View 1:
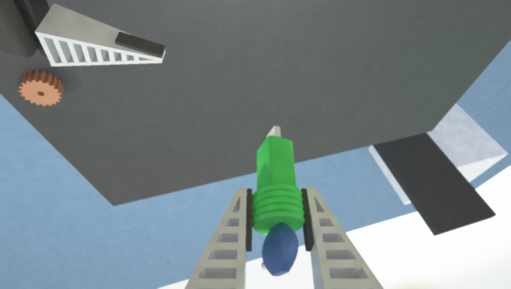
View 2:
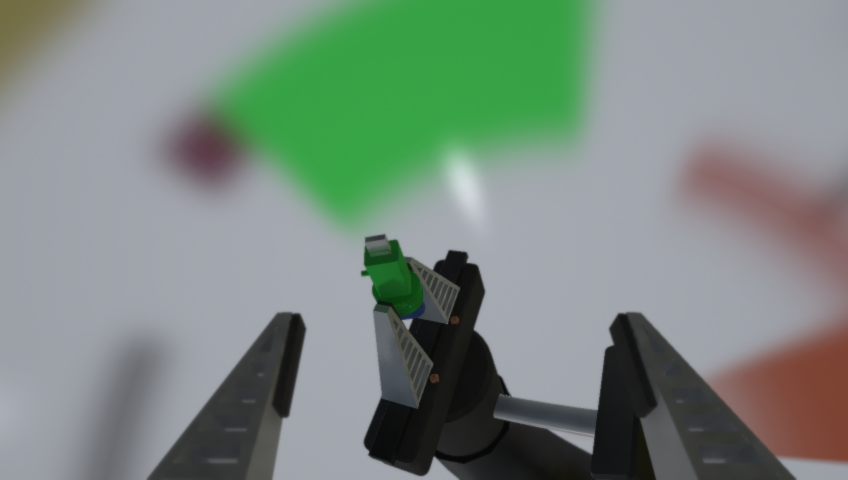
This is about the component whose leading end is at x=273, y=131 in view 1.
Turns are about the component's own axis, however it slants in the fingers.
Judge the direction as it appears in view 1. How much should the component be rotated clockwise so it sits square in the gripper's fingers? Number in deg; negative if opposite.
-23
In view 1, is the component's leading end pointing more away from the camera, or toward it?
Away
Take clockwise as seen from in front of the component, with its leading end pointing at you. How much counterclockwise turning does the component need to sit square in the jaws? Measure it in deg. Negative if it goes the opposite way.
-23
